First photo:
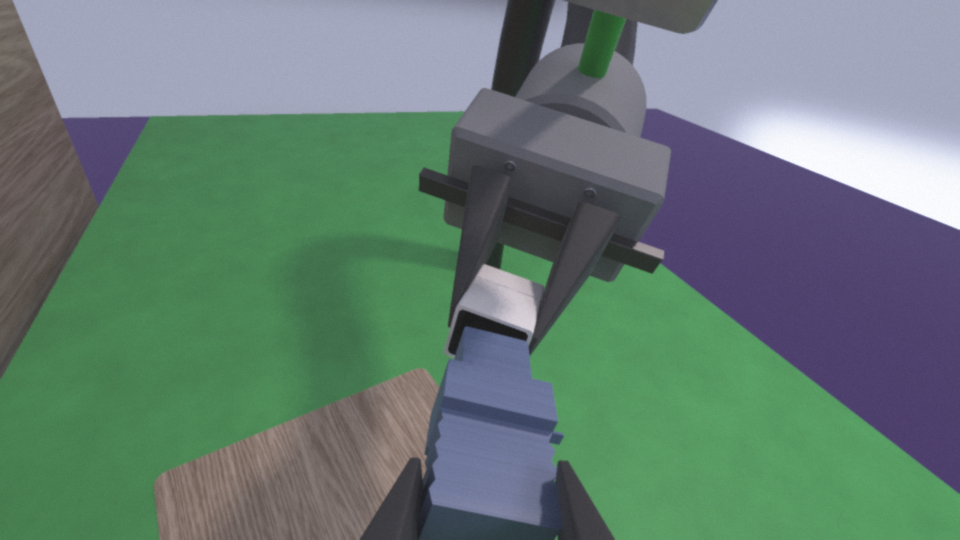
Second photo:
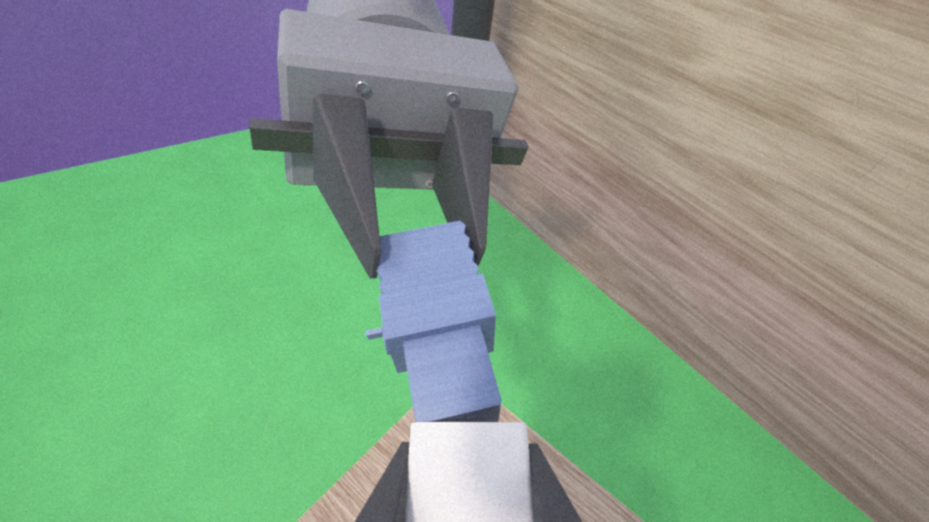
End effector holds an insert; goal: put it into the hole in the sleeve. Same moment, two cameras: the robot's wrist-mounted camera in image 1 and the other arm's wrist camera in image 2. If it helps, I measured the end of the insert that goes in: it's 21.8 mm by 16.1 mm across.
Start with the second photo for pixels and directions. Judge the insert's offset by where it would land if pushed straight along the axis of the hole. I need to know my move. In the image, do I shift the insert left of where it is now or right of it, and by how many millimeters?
Right of it, 2.0 mm
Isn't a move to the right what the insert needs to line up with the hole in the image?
Yes
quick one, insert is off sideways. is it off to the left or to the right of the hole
to the left
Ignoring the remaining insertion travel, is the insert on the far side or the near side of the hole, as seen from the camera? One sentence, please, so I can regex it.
It is on the far side.
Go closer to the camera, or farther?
Closer.
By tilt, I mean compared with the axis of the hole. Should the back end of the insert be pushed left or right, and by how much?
Right, 13°
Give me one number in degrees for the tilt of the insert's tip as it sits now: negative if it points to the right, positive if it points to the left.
-13°
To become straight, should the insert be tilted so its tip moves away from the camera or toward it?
It should be tilted so its tip moves away from the camera.
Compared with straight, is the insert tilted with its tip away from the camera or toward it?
It's tilted with its tip toward the camera.
